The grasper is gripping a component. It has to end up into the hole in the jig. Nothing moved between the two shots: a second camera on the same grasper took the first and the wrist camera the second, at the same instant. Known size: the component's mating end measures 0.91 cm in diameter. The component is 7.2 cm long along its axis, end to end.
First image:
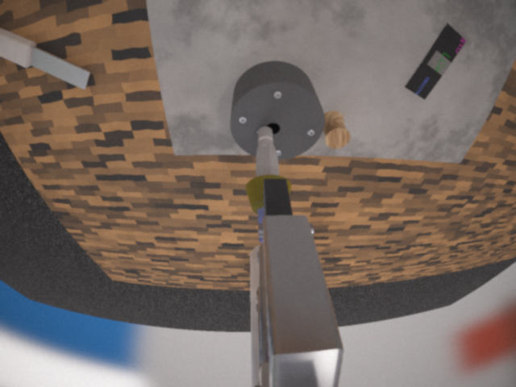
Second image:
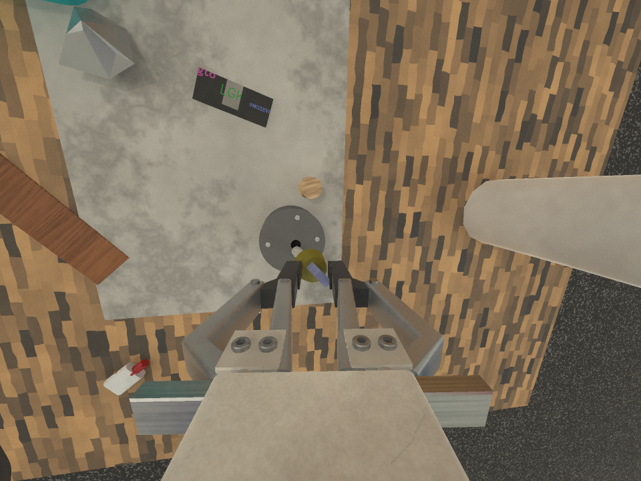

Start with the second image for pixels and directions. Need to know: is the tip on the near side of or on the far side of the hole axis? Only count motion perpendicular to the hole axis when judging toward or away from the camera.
Far side
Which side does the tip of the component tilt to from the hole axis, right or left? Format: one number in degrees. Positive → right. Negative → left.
-9
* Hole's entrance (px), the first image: (272, 128)
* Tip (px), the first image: (264, 131)
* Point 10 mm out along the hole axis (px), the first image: (273, 138)
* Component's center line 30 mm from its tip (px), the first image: (267, 169)
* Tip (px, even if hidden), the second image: (296, 250)
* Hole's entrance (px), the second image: (295, 244)
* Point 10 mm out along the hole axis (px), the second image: (296, 247)
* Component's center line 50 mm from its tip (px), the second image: (312, 268)
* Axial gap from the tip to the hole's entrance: 2.7 mm
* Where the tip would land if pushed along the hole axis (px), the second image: (296, 250)
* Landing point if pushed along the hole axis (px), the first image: (264, 129)
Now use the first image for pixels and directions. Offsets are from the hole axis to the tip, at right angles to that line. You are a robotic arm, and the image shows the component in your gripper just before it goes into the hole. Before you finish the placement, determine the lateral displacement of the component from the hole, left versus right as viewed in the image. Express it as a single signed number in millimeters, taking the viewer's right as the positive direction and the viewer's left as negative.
-5.2 mm
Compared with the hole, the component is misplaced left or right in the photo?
Left
